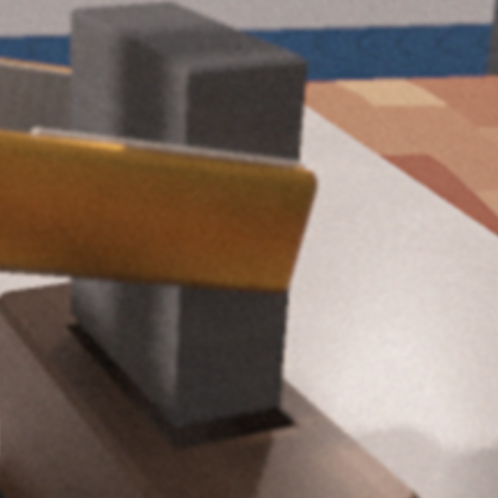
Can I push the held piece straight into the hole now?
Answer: Yes. It's lined up and straight, so push it straight in.
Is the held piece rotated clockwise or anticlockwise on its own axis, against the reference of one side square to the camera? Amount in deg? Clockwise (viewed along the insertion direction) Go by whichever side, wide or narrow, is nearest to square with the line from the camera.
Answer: Anticlockwise, 25 degrees
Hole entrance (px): (173, 371)
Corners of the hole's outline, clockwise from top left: (64, 325), (172, 308), (301, 425), (174, 450)
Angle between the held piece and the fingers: 77 degrees
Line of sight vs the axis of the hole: 63 degrees
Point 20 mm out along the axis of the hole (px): (178, 228)
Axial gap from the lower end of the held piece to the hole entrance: 1.6 mm
